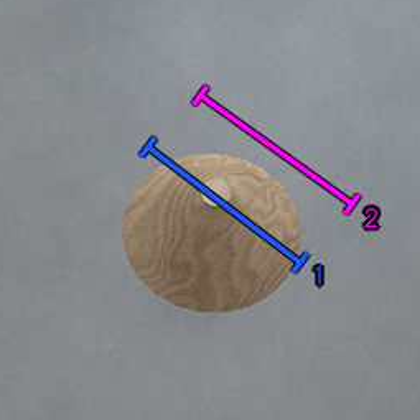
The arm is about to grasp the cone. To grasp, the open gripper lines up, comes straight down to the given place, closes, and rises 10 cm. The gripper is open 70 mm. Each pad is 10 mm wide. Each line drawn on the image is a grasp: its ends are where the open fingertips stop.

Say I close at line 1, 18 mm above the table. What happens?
It slips out of the fingers as they lift.
